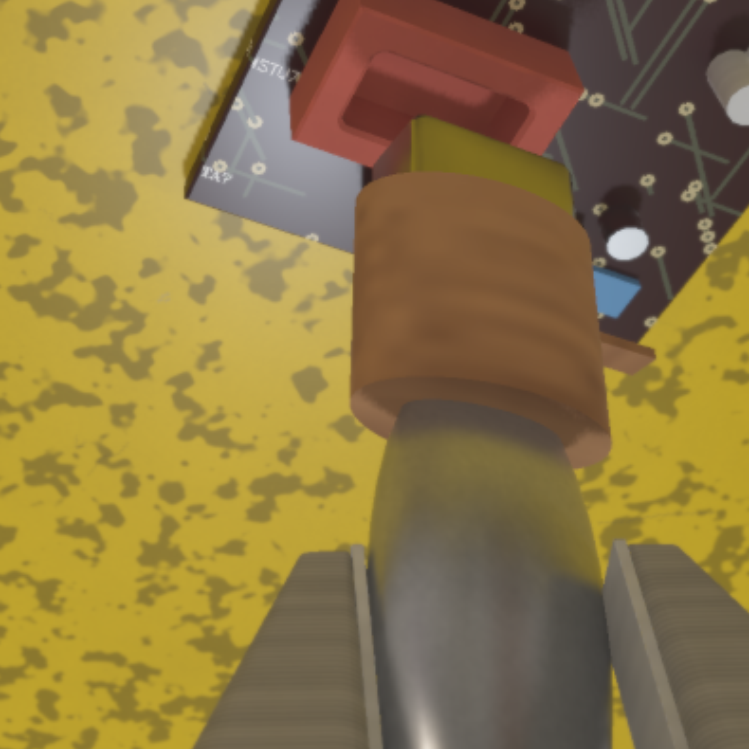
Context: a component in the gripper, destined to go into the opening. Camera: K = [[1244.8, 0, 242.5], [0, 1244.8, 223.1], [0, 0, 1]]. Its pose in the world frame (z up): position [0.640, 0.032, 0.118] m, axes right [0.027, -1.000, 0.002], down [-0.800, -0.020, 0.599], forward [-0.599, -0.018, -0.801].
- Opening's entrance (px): (436, 117)
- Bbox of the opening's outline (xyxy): [338, 51, 535, 178]
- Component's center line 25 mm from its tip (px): (480, 381)
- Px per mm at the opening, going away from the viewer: 7.7
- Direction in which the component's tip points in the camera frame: [0.08, -0.81, 0.59]
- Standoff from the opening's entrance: 10.7 mm
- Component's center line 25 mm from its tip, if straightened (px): (515, 329)
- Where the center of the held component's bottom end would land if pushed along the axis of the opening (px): (456, 109)
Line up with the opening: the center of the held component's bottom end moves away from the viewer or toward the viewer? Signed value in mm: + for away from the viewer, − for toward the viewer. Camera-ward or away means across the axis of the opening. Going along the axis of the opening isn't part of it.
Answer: 0.4
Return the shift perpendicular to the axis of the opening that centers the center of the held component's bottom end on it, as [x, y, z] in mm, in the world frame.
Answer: [-1.1, 2.0, 0.0]
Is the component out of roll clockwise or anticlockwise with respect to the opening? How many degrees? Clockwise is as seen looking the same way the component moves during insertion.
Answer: Clockwise, 1°
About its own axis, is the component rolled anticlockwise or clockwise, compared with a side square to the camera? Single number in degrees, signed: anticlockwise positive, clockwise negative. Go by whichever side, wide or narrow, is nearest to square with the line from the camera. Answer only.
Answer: -33
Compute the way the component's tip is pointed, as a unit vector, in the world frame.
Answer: [0.29, -0.07, -0.95]
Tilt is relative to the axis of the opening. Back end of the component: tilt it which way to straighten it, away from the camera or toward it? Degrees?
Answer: Toward the camera, 15°
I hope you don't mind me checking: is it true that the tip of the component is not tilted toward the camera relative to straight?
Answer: No
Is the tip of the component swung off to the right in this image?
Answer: Yes.
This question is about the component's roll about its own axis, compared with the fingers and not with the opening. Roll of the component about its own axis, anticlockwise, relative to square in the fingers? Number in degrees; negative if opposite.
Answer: -25
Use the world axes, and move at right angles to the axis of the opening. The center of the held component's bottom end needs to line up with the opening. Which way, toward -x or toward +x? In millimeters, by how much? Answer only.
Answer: -x, 1.1 mm
